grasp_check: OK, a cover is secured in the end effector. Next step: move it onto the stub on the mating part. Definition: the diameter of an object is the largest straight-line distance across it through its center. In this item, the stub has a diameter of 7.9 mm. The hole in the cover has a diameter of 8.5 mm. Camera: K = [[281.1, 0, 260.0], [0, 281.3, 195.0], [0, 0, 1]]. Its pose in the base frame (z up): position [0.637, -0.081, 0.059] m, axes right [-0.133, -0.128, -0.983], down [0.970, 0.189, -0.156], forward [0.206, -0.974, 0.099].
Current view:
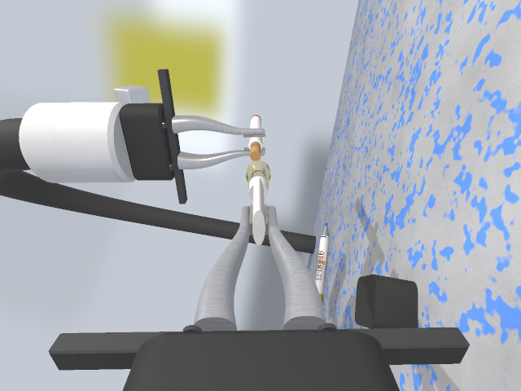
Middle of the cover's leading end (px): (258, 171)
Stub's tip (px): (255, 156)
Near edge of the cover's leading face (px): (258, 160)
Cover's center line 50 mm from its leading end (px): (258, 210)
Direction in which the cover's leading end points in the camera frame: [-0.01, -0.47, 0.88]
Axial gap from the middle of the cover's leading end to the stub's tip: 20 mm
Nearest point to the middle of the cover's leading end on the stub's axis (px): (255, 166)
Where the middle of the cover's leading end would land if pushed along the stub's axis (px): (258, 160)

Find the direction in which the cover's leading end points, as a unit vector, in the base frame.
[-0.27, -0.95, 0.17]

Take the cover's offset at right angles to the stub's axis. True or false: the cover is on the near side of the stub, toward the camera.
False

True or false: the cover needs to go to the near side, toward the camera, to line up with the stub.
True

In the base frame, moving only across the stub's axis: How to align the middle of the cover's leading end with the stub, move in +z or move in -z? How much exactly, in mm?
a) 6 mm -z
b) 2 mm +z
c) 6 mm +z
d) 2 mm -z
b

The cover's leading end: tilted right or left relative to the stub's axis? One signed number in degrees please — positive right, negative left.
0

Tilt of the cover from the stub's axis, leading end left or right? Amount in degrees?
0°

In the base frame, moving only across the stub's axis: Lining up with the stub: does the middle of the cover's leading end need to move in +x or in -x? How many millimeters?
-x, 3 mm

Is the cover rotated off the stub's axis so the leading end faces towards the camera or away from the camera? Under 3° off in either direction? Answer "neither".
neither

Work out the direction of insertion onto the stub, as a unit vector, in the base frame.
[-0.27, -0.95, 0.17]
